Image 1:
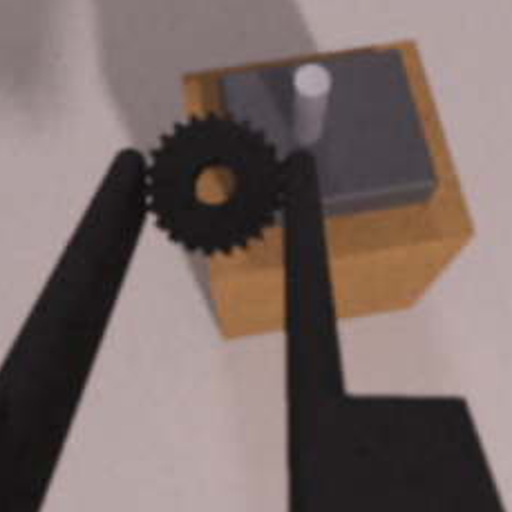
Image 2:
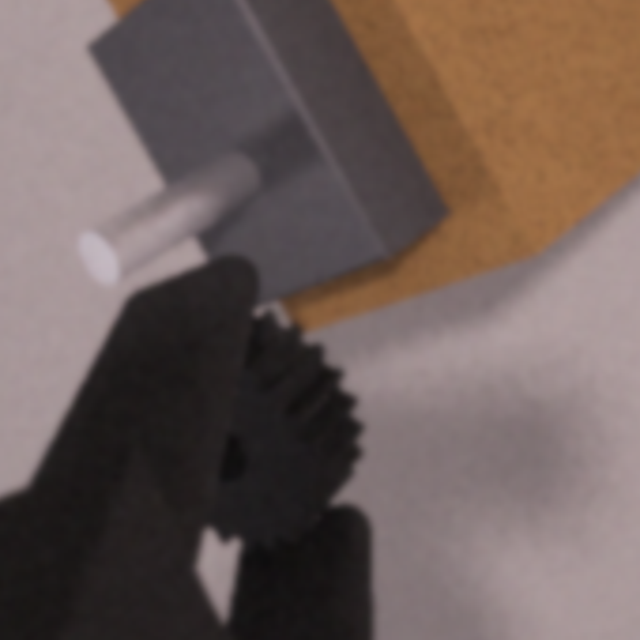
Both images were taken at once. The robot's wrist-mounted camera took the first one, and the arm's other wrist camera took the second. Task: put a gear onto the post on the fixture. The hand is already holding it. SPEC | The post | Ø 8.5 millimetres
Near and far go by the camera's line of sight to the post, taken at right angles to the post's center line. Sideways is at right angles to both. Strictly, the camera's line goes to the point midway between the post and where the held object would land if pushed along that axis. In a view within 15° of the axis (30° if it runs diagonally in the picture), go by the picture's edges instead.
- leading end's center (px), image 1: (217, 188)
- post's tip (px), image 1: (312, 80)
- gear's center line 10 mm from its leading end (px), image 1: (213, 182)
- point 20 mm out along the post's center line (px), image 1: (318, 38)
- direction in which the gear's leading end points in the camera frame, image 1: [0.04, 0.30, 0.95]
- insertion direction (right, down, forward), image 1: [0.01, 0.49, 0.87]
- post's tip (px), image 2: (98, 258)
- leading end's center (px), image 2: (264, 402)
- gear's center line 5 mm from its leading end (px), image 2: (243, 423)
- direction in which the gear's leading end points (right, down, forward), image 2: [0.50, -0.39, 0.77]
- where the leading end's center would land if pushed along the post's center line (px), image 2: (281, 390)
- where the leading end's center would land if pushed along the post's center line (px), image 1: (217, 193)

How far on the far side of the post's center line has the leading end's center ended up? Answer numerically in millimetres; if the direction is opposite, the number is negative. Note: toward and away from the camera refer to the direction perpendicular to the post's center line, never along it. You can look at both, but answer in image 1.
-28.8

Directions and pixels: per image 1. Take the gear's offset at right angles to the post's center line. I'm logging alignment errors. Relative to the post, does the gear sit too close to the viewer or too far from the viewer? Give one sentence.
It sits too close to the viewer.

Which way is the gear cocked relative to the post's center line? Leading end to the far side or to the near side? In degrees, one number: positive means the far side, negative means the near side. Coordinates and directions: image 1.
12.0

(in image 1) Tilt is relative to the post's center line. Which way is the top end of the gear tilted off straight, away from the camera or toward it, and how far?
Toward the camera, 12.0 degrees

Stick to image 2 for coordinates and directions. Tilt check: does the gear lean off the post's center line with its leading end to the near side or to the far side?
far side

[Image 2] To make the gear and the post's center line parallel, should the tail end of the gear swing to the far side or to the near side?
far side

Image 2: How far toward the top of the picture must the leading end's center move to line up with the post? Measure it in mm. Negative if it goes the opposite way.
28.8

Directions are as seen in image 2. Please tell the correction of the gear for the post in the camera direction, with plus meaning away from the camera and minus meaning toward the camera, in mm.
+21.0 mm

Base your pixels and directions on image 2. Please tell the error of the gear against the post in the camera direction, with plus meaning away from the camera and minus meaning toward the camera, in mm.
-21.0 mm
